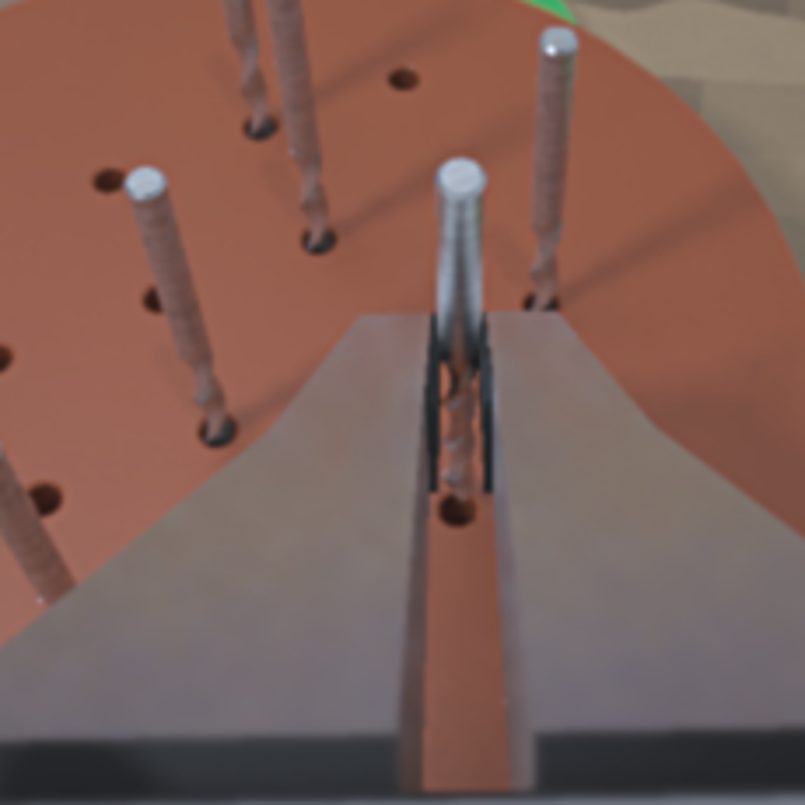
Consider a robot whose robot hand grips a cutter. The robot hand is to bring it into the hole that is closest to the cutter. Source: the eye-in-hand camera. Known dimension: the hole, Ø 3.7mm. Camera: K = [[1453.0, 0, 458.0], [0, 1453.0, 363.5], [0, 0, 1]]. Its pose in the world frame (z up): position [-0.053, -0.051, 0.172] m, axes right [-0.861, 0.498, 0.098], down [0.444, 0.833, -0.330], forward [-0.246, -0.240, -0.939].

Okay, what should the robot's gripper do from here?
Tilt the cutter's rear end 5° away from the camera, pivoting on its leading end. Shift the cutter 0.6 mm towards the camera. Then push it straight in.
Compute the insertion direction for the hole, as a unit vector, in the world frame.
[0.03, 0.26, -0.97]
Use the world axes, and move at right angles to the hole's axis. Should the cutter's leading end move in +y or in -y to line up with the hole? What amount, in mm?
0.5 mm +y
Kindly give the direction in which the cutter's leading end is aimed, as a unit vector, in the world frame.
[-0.01, 0.17, -0.99]
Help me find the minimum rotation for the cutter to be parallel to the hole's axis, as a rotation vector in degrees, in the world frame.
[5, -2, 0]
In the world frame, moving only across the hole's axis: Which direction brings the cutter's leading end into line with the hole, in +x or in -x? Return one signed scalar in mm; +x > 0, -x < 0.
0.3
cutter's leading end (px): (457, 486)
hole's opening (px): (457, 508)
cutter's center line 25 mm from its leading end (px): (458, 364)
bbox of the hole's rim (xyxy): [438, 491, 476, 525]
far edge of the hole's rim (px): (457, 491)
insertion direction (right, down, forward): [0.01, 0.54, 0.84]
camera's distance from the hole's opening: 14.0 cm
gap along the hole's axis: 3.1 mm
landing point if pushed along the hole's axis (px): (457, 502)
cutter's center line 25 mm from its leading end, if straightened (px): (454, 338)
